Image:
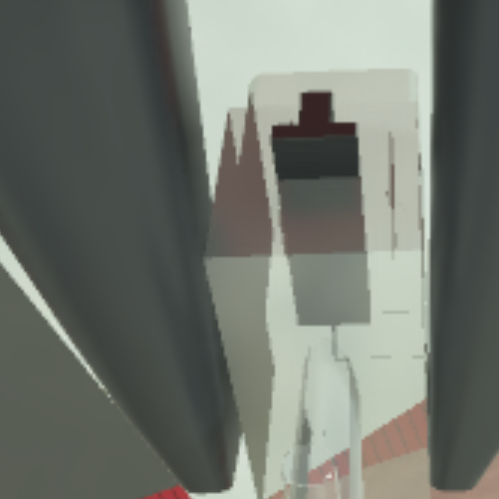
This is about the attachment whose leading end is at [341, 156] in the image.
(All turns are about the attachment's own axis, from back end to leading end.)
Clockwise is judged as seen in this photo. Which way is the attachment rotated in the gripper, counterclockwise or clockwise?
counterclockwise
